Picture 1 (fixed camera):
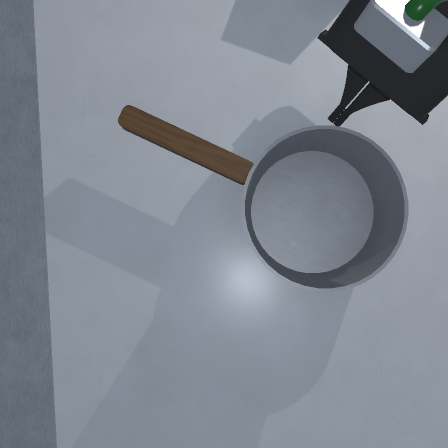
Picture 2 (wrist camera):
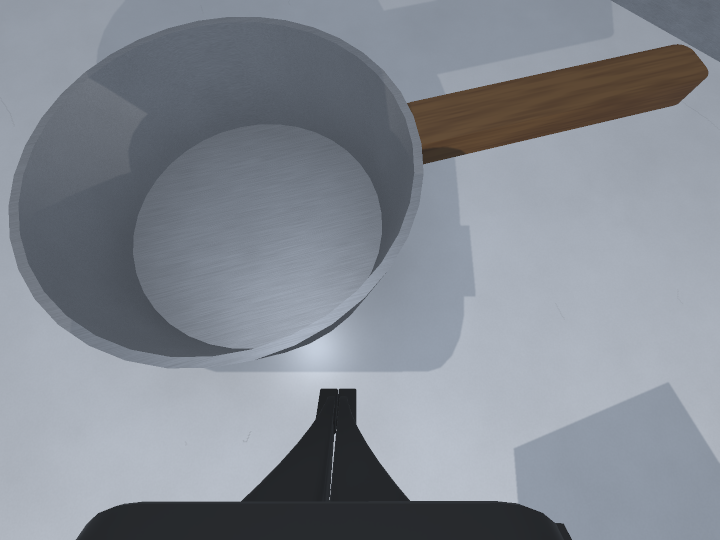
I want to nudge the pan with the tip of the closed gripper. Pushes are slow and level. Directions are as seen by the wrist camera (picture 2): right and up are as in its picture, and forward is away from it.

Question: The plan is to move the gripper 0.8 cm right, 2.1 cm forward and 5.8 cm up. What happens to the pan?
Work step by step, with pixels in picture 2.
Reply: The push goes from [338, 394] to [357, 258].
In picture 2, it goes mostly up.
The center of mass is at [266, 203]. Projected to the push's height, it's at [270, 212].
The push's line passes right of the center of mass.
Pushing up, right of the center of mass, turns it counterclockwise.
Answer: It slides, and turns counterclockwise by about 15° (seen from above).

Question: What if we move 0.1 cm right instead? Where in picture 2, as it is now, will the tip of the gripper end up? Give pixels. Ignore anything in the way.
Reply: [341, 394]

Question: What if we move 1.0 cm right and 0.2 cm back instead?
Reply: [361, 396]

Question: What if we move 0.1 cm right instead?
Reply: [341, 394]
